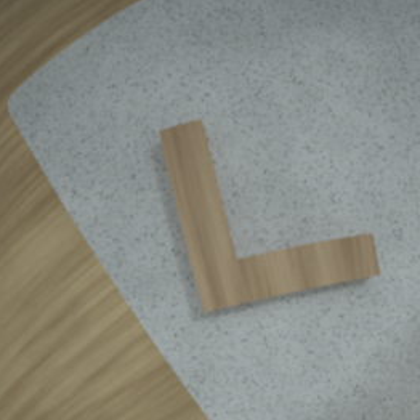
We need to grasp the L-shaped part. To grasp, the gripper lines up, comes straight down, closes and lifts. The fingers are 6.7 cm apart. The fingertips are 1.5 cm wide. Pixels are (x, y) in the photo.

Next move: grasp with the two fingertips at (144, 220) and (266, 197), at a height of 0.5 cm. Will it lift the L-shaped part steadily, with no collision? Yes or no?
Yes
